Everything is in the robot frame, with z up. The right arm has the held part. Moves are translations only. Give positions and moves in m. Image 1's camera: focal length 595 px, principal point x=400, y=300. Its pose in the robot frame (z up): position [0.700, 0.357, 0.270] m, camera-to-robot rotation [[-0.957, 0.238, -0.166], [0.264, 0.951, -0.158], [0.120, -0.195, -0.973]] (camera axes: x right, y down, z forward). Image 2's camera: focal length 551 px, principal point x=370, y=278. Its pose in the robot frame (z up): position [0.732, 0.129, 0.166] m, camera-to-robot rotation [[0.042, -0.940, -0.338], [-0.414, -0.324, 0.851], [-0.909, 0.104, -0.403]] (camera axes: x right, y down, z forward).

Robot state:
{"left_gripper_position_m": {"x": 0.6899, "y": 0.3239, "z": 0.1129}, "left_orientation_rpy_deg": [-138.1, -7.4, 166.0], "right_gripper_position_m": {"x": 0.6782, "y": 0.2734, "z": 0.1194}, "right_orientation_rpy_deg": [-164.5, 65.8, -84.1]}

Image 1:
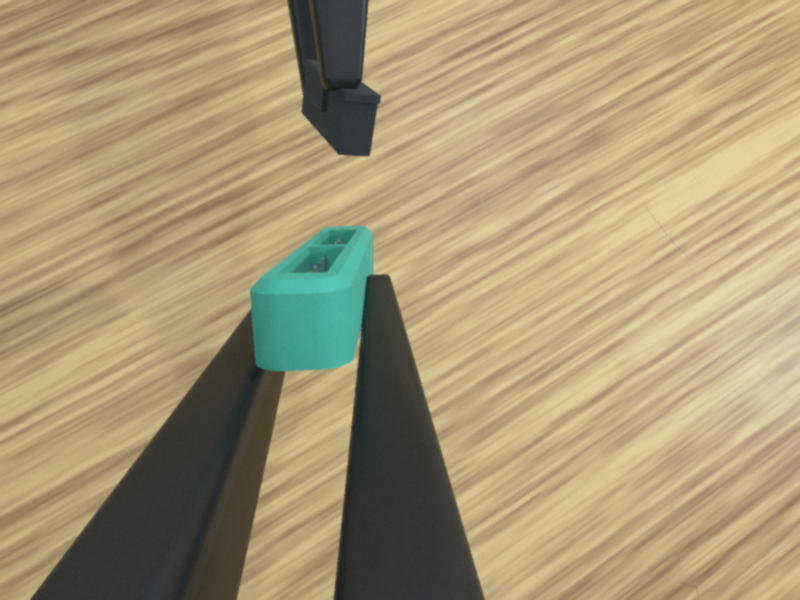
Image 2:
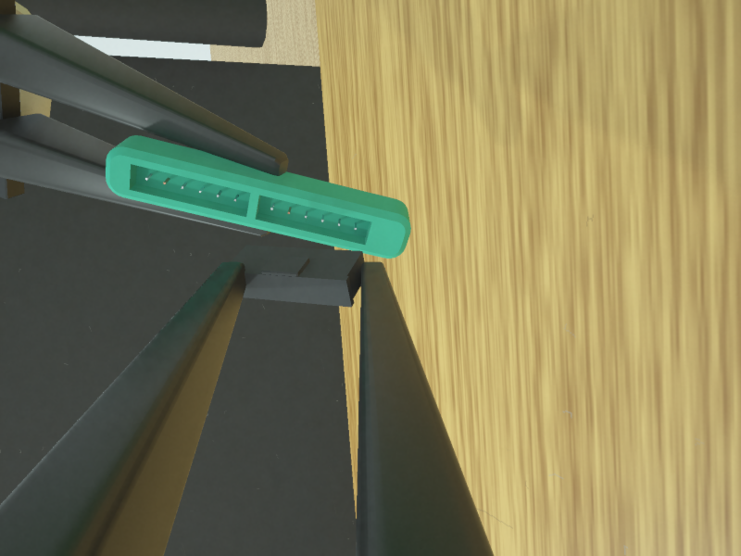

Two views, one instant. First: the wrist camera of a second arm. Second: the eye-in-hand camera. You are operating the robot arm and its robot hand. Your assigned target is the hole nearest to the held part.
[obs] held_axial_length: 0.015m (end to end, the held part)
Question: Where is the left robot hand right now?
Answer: {"x": 0.6899, "y": 0.3239, "z": 0.1129}
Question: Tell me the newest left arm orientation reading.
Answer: [-138.1, -7.4, 166.0]
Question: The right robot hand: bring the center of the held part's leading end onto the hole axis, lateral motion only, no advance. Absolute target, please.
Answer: {"x": 0.6784, "y": 0.2733, "z": 0.1192}
